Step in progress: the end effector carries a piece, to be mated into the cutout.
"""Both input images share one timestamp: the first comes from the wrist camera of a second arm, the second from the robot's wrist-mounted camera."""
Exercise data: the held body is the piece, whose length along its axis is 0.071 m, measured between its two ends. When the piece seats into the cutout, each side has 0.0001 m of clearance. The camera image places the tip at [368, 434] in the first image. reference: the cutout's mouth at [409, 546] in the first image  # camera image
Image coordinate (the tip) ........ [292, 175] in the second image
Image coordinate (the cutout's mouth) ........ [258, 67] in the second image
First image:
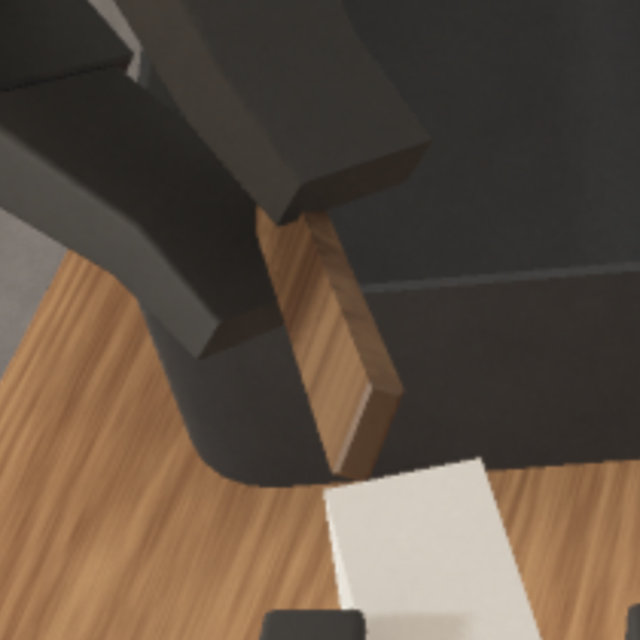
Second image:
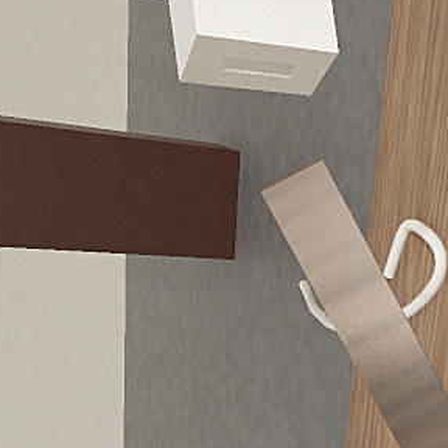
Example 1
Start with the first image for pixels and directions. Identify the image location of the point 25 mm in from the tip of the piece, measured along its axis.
[329, 328]
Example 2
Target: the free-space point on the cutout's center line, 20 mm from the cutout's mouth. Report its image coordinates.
[358, 371]
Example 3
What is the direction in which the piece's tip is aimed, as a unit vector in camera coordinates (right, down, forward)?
[0.23, 0.50, -0.83]
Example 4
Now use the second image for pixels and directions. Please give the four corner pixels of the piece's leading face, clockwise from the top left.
[262, 188], [318, 158], [320, 162], [266, 191]
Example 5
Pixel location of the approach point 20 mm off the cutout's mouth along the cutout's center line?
[278, 213]
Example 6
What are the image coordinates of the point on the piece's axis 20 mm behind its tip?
[364, 309]
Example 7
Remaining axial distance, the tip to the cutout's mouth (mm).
14.8 mm
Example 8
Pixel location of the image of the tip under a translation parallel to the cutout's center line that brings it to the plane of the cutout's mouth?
[277, 68]
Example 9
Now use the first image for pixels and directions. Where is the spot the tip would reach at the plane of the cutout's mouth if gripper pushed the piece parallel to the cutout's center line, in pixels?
[405, 565]
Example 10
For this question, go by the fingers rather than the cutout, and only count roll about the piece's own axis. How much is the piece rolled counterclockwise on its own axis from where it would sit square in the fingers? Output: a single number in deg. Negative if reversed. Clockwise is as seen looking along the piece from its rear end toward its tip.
-3.7
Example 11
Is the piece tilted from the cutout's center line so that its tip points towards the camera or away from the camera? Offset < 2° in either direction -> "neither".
Towards
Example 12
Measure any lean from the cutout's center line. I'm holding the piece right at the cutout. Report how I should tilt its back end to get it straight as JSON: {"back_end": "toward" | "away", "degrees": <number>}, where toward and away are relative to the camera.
{"back_end": "toward", "degrees": 22.5}
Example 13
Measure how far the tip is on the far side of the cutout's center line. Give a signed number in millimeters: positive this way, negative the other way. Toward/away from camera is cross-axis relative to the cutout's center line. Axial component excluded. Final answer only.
2.4
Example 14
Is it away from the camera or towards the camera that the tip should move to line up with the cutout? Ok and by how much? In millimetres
2.4 mm towards
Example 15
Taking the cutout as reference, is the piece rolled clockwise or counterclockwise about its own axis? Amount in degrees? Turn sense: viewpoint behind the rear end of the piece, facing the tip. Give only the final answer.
28.9° counterclockwise
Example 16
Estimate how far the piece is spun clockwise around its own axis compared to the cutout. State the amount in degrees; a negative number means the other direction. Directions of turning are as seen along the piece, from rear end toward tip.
-28.9
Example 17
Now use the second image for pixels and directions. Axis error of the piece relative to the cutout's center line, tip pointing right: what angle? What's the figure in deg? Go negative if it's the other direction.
-21.2
